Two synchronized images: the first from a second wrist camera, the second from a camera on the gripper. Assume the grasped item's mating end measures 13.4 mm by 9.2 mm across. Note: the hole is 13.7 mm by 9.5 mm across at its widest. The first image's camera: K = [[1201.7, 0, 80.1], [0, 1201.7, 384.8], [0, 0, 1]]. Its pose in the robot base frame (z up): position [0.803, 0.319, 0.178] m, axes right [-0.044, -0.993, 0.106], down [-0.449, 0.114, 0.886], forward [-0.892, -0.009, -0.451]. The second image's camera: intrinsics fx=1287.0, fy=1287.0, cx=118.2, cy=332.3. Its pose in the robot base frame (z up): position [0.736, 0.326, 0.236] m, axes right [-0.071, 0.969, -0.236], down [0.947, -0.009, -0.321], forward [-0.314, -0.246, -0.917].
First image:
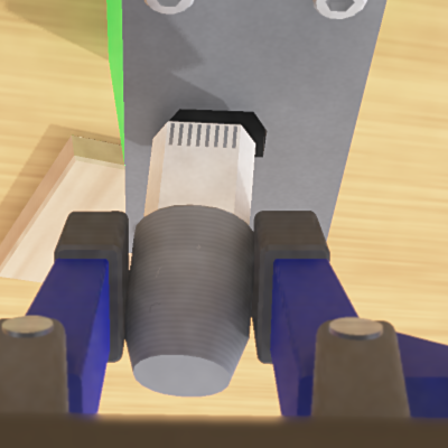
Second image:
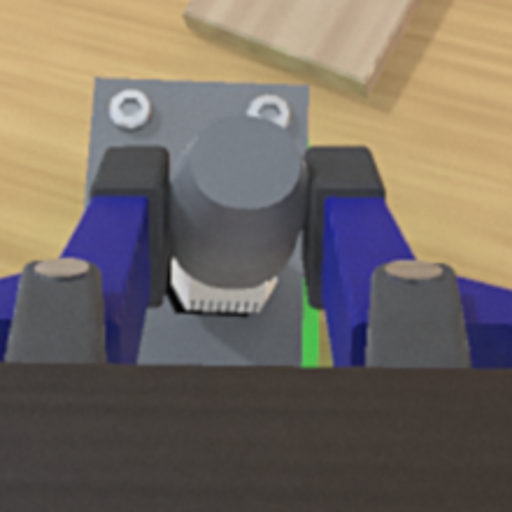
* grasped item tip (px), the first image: (203, 144)
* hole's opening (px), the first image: (214, 133)
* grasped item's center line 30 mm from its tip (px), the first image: (184, 342)
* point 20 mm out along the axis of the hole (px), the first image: (209, 260)
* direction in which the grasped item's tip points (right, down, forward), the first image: [0.12, -0.89, 0.44]
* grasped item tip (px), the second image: (223, 278)
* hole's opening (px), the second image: (212, 282)
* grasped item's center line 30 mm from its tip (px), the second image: (241, 180)
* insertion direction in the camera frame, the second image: [0.05, 0.32, 0.95]
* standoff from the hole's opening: 2.0 mm
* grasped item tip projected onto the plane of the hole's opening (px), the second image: (222, 283)
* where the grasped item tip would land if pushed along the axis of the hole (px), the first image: (204, 132)
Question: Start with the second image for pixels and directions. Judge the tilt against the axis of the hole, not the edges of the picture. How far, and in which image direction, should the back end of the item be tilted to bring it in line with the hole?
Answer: 2.4° to the left
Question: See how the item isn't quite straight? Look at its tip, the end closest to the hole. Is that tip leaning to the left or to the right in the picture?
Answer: Left
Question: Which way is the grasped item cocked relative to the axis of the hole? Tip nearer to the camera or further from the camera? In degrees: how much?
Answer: nearer, 0.3°
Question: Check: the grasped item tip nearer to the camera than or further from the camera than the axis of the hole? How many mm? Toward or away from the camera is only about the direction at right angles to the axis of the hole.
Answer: nearer, 0.2 mm
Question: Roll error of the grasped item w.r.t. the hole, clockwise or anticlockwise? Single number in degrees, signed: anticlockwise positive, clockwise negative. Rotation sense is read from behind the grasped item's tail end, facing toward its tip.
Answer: +1.8
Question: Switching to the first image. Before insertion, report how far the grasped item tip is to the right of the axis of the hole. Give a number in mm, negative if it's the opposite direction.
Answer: -1.3
